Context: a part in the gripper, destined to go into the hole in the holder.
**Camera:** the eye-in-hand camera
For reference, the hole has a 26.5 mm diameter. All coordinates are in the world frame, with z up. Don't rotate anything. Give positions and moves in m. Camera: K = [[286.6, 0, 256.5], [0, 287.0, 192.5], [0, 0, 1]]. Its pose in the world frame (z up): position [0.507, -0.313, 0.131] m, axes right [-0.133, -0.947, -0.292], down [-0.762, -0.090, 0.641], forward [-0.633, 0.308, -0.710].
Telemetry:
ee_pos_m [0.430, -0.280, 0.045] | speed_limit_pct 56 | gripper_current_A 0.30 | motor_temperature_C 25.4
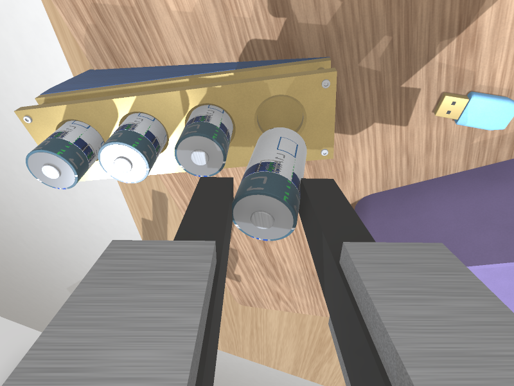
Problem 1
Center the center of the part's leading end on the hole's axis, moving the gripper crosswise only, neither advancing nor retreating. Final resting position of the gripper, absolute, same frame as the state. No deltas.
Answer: [0.434, -0.280, 0.045]
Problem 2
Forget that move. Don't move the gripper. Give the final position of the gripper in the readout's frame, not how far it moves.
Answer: [0.430, -0.280, 0.045]
